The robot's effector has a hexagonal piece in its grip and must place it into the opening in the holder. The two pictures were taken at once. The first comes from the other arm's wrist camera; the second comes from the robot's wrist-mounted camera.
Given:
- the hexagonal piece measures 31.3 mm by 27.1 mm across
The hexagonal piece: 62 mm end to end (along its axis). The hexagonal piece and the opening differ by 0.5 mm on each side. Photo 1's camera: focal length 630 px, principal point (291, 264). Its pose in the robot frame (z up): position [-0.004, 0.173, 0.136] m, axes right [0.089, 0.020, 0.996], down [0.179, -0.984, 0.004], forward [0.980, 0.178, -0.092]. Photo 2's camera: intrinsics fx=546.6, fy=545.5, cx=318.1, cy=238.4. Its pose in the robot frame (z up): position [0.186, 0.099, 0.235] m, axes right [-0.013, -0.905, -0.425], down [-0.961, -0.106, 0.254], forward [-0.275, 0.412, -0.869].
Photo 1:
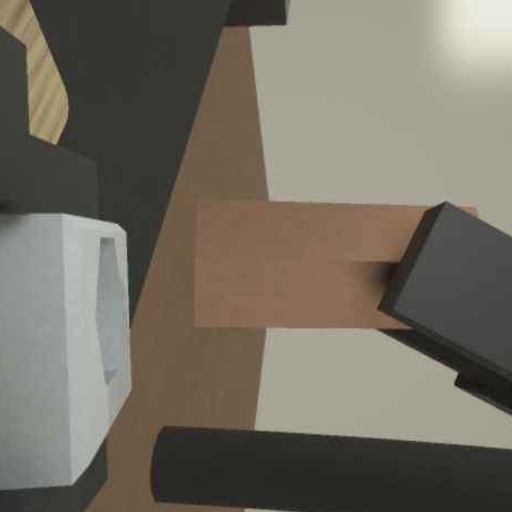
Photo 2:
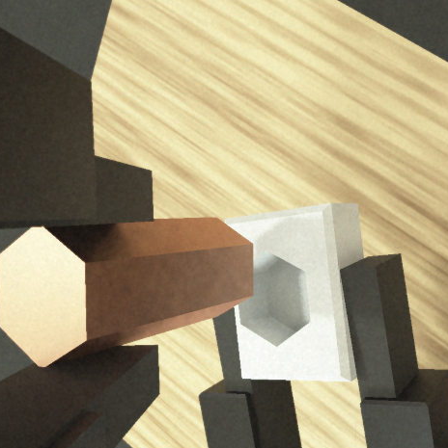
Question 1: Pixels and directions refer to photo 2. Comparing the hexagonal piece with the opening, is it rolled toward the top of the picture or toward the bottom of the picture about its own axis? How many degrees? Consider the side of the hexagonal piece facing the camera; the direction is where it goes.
8 deg down

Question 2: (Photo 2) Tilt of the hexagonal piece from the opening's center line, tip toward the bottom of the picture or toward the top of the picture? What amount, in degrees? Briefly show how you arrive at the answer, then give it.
Tip at (216, 267)
50 mm back along its center line: (84, 289)
If it were straight, that would be at (77, 286)
The difference has a component of 3.6 px toward the bottom of the picture
At about 4.32 px/mm, that's 3.6 / 4.32 = 0.8 mm
Its back end leans asin(0.8 / 50) = 1° that way, so its tip points toward the top of the picture
Answer: 1 deg up

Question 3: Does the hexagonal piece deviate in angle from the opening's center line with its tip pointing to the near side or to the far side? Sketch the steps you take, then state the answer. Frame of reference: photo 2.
Tip at (216, 267)
50 mm back along its center line: (84, 289)
If it were straight, that would be at (77, 286)
The difference has a component of 6.5 px to the near side
At about 2.88 px/mm, that's 6.5 / 2.88 = 2.3 mm
Its back end leans asin(2.3 / 50) = 3° that way, so its tip points to the far side
Answer: Far side

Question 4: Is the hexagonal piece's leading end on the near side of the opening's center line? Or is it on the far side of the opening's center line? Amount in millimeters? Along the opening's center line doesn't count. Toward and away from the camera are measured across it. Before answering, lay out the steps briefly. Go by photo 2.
Photo 2: tip at (216, 267), opening at (271, 298)
Photo 1: tip at (197, 266), opening at (110, 307)
Let g be the gap along the axis, d the offset away from photo 2's camera, and s the offset downward in photo 2
s ≈ -13.4 mm
In photo 2 it looks 14.1 mm out along the axis: 0.57 g + 0.82 d + 0.05 s = 14.1
In photo 1 it looks 18.8 mm out along the axis: 0.99 g - 0.03 d - 0.16 s = 18.8
Solving: g = 17.0 mm, d = 6.2 mm
Answer: 6.2 mm to the far side
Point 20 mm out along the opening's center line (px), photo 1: (211, 304)
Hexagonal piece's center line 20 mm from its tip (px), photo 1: (286, 267)
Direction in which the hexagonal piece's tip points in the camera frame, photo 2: [0.44, -0.05, 0.90]
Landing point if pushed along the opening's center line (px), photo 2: (249, 262)
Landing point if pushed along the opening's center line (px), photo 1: (118, 268)
